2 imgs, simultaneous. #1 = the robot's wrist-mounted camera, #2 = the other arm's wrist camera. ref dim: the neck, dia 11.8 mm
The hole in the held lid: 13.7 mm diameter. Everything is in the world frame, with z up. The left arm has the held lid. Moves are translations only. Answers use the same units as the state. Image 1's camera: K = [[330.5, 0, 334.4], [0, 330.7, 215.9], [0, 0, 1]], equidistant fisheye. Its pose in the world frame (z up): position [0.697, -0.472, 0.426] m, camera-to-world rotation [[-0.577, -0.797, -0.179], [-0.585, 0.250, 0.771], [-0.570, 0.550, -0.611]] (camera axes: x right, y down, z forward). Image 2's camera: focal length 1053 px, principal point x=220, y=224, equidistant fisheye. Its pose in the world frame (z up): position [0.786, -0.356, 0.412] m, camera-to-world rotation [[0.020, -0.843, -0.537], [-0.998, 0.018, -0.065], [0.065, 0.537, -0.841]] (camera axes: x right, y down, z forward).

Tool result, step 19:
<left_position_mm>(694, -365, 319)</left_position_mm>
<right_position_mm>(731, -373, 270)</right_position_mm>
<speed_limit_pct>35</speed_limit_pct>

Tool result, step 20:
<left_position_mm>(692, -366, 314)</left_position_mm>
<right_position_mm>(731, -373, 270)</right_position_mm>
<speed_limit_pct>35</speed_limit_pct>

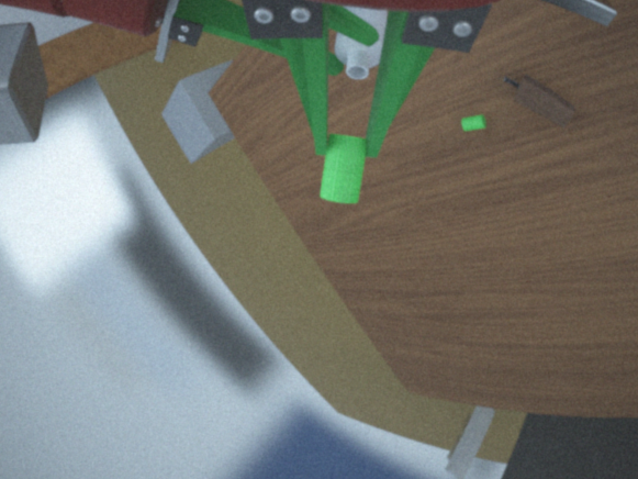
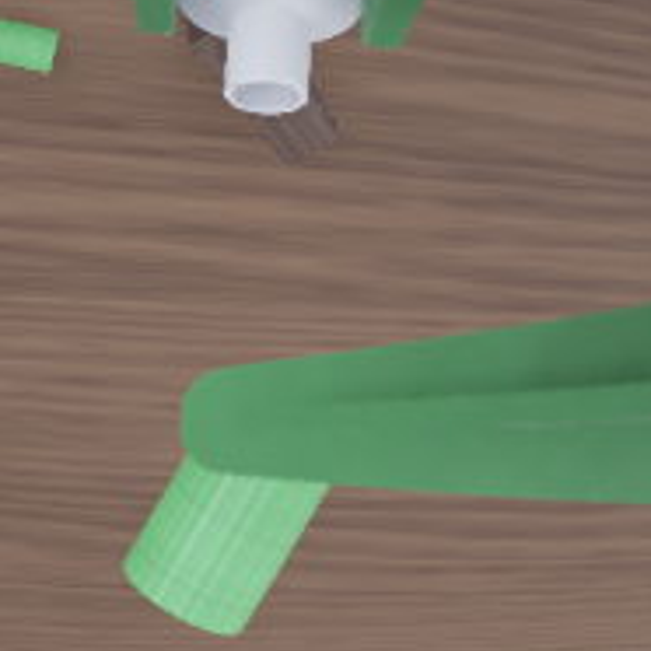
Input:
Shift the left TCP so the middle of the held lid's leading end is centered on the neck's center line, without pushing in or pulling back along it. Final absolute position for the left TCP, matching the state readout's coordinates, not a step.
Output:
(689, -361, 311)

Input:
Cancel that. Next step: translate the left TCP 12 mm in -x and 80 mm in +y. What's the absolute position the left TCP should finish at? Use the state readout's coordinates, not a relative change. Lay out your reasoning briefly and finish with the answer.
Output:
Now at (692, -366, 314)
Move by (-12, 80, 0)
x: 692 - 12 = 680
y: -366 + 80 = -286
z: 314 + 0 = 314
So: (680, -286, 314)

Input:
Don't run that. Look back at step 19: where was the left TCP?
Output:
(694, -365, 319)
